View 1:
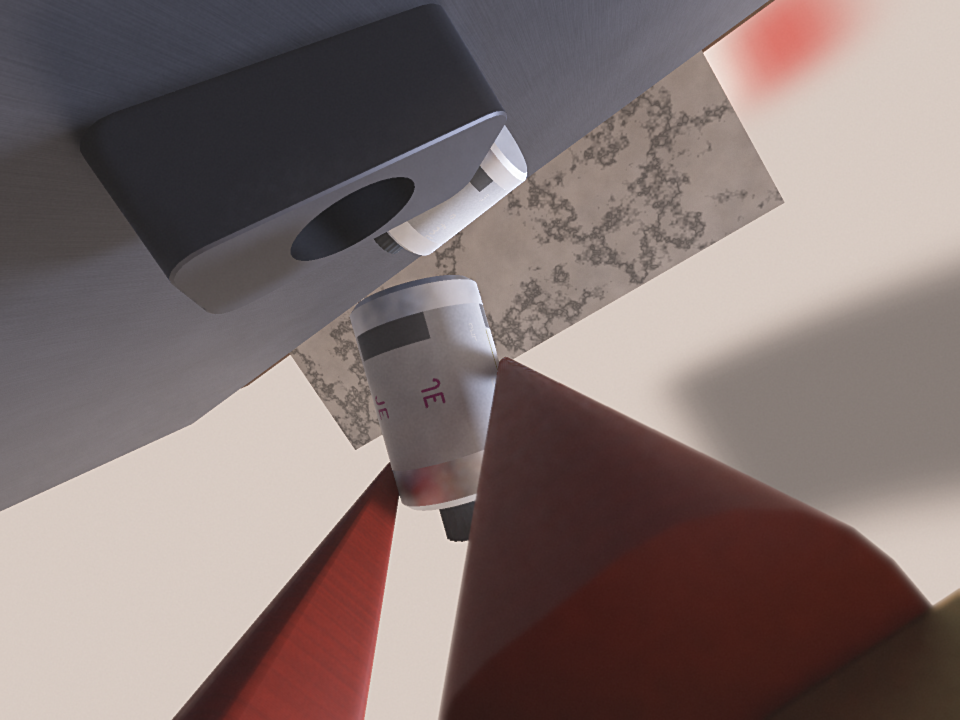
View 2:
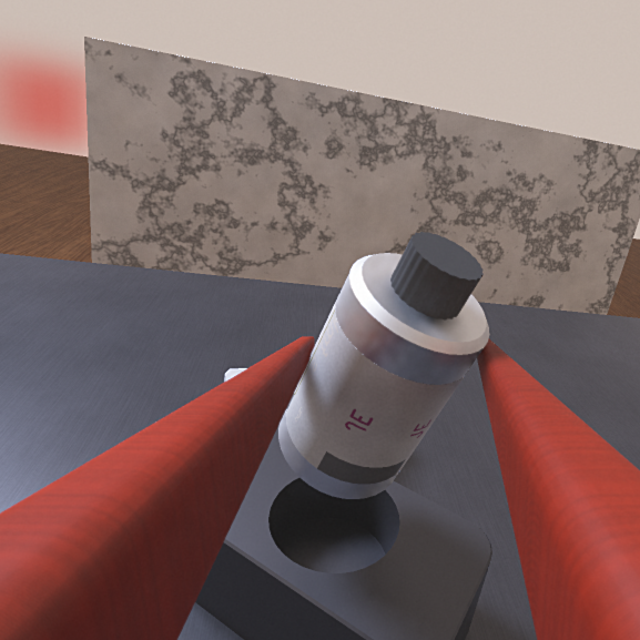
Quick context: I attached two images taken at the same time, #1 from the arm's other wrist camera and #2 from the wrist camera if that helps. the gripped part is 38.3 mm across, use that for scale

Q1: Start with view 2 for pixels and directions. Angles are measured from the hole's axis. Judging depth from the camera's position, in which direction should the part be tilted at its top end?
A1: Away from the camera's position

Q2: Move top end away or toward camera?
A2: away

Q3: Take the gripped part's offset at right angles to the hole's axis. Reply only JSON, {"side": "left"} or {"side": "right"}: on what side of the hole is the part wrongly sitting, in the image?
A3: {"side": "left"}

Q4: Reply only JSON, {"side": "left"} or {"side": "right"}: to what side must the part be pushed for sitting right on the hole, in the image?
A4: {"side": "right"}

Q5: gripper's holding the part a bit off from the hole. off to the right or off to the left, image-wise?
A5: to the left

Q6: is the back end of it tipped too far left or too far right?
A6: right
